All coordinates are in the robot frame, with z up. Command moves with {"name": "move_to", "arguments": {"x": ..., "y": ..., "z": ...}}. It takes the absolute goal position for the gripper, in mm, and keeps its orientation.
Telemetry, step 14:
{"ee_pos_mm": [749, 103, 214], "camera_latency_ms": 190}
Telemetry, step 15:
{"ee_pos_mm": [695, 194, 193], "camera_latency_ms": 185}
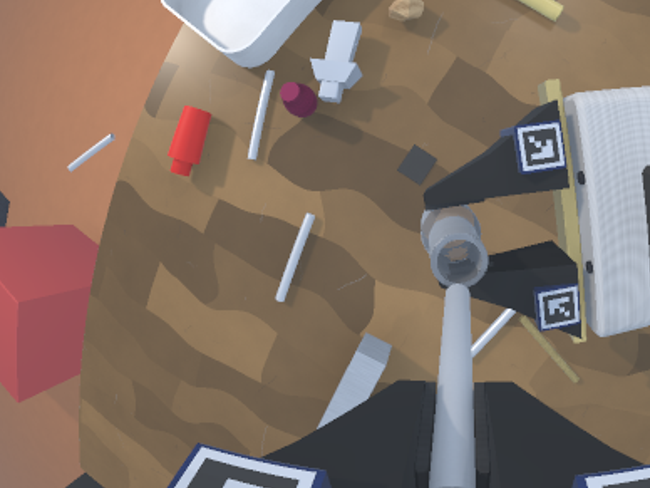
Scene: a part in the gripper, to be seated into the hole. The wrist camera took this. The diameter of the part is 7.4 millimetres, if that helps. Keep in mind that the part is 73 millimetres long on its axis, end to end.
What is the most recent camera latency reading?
185 ms

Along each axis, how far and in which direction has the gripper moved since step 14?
[-54, 91, -21]
